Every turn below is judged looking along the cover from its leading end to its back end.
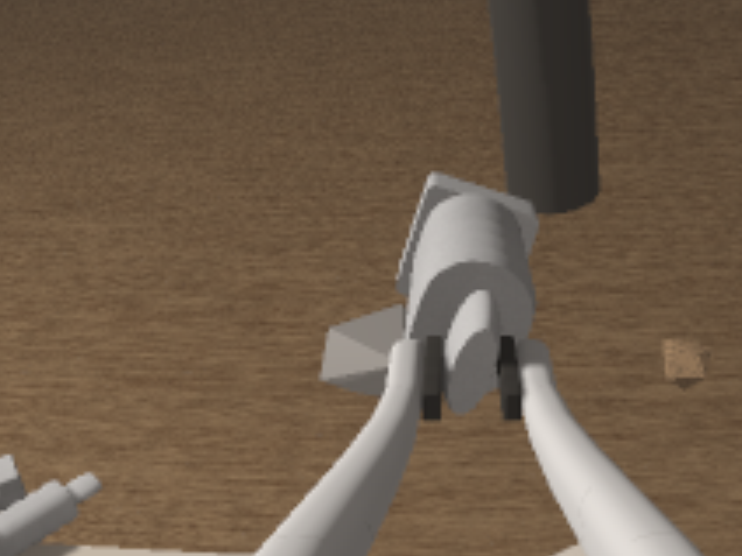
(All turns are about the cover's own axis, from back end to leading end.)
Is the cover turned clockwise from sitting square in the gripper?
no
